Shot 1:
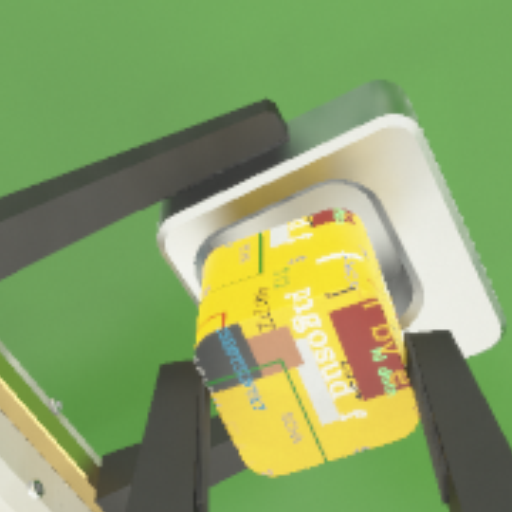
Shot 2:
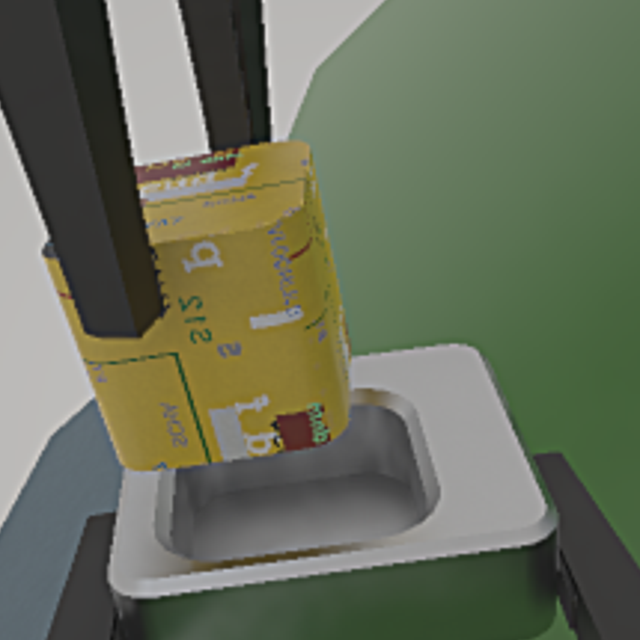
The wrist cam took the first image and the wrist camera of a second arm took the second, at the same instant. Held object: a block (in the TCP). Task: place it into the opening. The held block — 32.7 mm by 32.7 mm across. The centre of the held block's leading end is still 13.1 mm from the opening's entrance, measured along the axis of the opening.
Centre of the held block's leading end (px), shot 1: x=302, y=297
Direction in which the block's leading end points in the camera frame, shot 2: [0.18, 0.81, 0.56]
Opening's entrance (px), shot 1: x=311, y=284
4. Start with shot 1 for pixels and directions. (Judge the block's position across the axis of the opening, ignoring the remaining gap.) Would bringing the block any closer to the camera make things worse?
Yes
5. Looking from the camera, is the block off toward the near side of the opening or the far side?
Near side
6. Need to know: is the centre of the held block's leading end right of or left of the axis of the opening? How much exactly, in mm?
Left, 2.1 mm
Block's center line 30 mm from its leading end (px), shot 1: x=309, y=383
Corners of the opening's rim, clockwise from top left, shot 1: x=188, y=253, x=356, y=174, x=426, y=313, x=272, y=379
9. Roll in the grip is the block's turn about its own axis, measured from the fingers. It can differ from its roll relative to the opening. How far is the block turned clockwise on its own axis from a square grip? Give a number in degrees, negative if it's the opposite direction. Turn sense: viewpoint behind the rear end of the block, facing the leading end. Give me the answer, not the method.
-13.9
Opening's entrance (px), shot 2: x=293, y=465
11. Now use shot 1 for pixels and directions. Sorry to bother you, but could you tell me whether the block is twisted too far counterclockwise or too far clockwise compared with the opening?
Clockwise
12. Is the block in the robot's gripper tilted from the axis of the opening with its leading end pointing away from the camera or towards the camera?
Away
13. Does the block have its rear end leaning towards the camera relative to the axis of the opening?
Yes
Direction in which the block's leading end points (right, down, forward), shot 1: [-0.03, -0.51, 0.86]
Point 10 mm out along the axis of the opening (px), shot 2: x=284, y=410
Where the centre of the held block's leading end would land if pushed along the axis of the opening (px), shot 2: x=254, y=471
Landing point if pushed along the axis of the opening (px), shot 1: x=298, y=263
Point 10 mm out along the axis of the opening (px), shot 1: x=315, y=310
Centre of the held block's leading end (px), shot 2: x=241, y=398
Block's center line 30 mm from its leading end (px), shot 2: x=186, y=205
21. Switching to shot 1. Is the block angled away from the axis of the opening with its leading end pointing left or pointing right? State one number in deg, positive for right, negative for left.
1.3
